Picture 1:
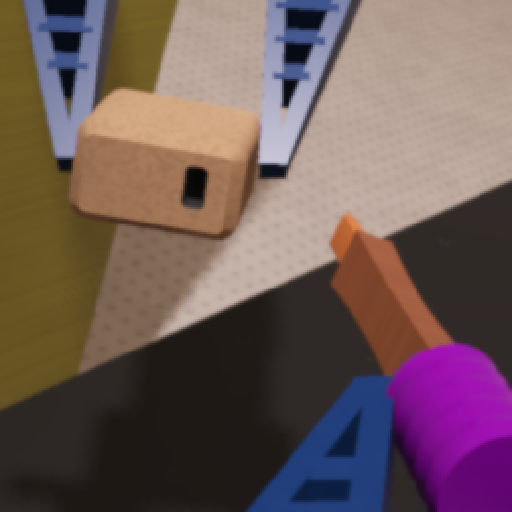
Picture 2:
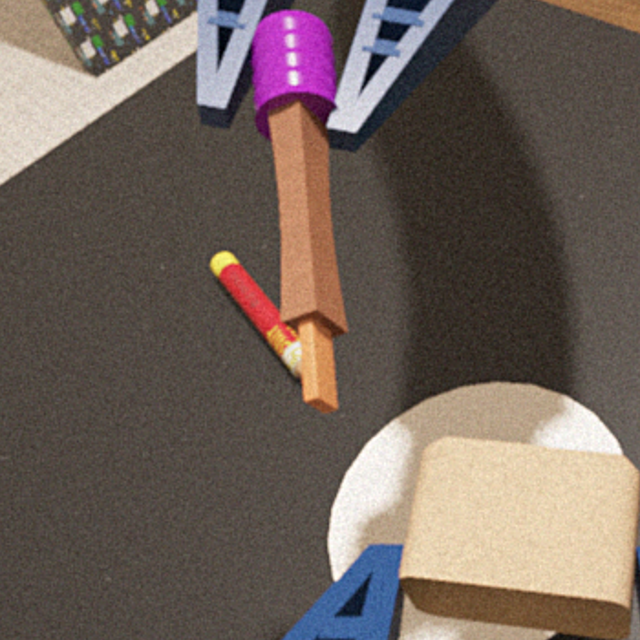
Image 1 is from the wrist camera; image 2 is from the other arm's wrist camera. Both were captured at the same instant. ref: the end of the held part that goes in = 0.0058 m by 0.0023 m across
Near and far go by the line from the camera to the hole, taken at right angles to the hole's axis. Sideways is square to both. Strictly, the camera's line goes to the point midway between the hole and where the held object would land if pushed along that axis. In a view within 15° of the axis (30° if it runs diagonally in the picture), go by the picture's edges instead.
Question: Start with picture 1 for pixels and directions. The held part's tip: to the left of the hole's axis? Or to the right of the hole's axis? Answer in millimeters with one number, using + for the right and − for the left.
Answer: 24.1
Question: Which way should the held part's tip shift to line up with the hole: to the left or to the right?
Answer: Left
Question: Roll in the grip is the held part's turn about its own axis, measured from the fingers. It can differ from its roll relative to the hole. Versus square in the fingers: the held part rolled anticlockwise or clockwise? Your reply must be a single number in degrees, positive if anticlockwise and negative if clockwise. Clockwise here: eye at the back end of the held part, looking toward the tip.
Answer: -27.6
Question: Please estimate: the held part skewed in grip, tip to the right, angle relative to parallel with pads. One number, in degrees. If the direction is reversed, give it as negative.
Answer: -18.6
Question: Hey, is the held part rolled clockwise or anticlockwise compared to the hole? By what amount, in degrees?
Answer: Clockwise, 16.2°
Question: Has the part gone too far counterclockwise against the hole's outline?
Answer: No
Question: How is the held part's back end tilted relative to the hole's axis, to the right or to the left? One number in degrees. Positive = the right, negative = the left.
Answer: 16.4
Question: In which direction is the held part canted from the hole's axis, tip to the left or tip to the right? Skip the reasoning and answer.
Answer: Left
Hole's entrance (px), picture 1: [194, 187]
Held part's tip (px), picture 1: [342, 230]
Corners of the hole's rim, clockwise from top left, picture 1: [187, 167], [207, 170], [201, 208], [182, 205]
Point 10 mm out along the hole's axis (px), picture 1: [181, 211]
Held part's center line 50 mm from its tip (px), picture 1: [439, 393]
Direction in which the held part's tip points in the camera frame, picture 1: [-0.32, -0.24, 0.92]
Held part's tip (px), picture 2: [321, 405]
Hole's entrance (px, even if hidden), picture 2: [487, 458]
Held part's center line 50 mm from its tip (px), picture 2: [298, 126]
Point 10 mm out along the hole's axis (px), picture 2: [498, 390]
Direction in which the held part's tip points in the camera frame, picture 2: [0.15, 0.84, -0.52]
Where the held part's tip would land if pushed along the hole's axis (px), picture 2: [311, 442]
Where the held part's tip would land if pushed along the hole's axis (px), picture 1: [344, 216]
